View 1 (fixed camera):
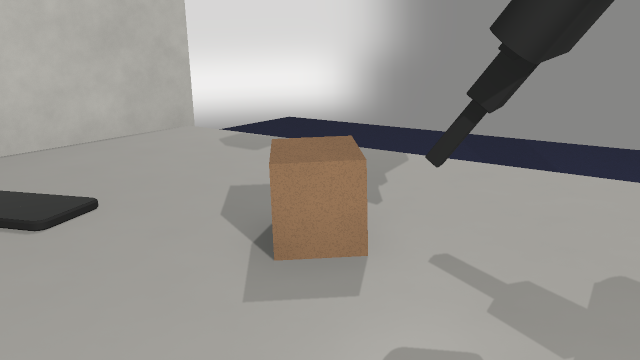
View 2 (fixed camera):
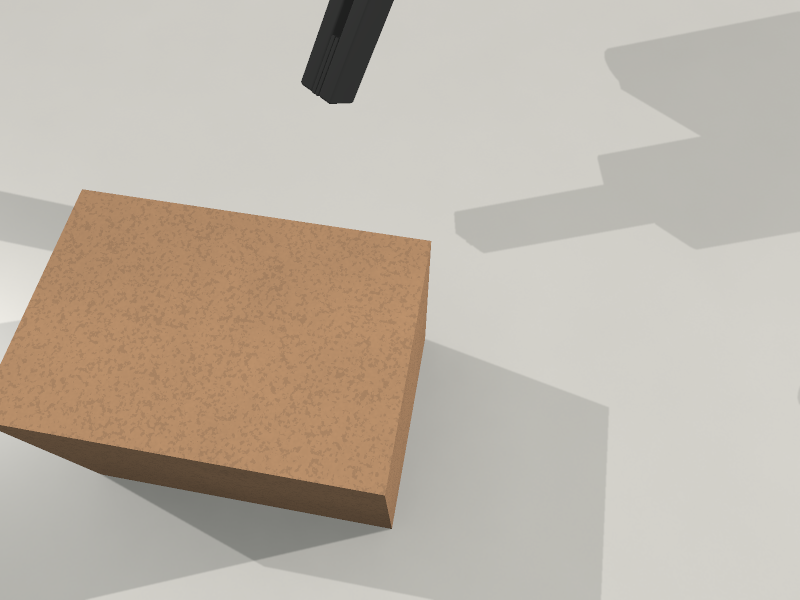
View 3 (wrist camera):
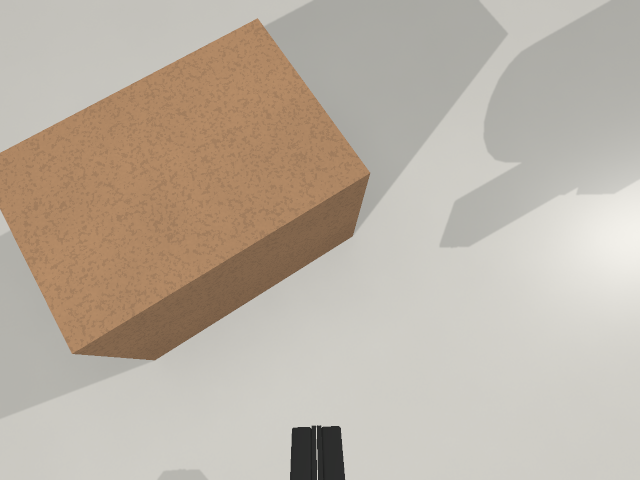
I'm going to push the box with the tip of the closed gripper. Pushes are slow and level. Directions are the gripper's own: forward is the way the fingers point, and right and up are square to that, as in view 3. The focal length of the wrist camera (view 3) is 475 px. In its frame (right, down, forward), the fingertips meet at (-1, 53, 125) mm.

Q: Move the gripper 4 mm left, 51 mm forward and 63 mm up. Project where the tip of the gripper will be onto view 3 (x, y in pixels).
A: (297, 158)

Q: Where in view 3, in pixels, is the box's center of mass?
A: (201, 207)

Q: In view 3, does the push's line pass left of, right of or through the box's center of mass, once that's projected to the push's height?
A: Right of it

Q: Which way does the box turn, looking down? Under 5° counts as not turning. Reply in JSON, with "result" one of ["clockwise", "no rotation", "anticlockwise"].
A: {"result": "anticlockwise"}
